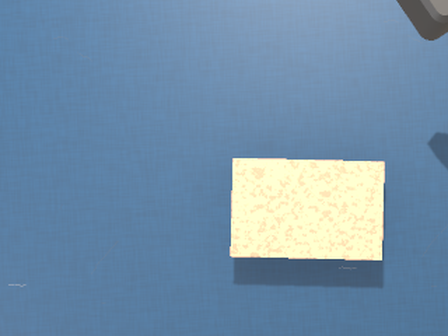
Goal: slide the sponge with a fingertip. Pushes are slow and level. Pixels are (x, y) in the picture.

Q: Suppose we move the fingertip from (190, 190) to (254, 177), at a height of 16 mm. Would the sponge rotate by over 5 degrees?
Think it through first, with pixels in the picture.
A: In the picture, it goes mostly right.
The center of mass is at (307, 207).
The push's line passes above the center of mass.
Pushing right, above the center of mass, turns it clockwise.
Answer: Yes
